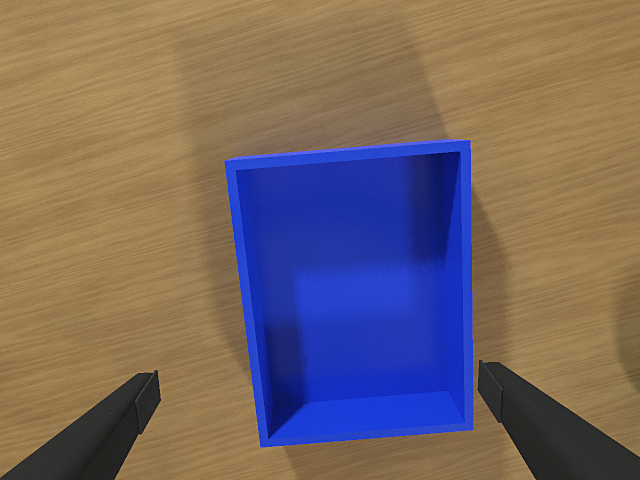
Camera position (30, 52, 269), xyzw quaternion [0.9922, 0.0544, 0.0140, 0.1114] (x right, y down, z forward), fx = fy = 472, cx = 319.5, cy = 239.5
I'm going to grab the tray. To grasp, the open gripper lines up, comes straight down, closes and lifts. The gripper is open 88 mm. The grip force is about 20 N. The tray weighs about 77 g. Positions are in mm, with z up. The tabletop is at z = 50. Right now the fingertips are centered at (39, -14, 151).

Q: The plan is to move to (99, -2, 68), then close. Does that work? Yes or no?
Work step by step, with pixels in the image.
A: Open fingertips: (354, 276) and (550, 271)
Their height above the table: 18 mm
Way in: clear.
The fingers overlap it by 13 mm from their tips.
Width at the pads: 4 mm
Once gripped, the pads press on it head-on.
Weight: about 77 g
Center of mass: (353, 289), 47 mm horizontally from the middle of where it's gripped
The pads can hold that.
Answer: Yes

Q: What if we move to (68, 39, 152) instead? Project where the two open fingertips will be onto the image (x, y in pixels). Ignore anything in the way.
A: (281, 207) and (630, 198)

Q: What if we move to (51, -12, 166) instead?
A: (186, 417) and (547, 406)

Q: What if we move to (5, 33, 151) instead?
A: (27, 204) and (378, 195)

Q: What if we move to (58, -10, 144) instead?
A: (231, 368) and (534, 359)
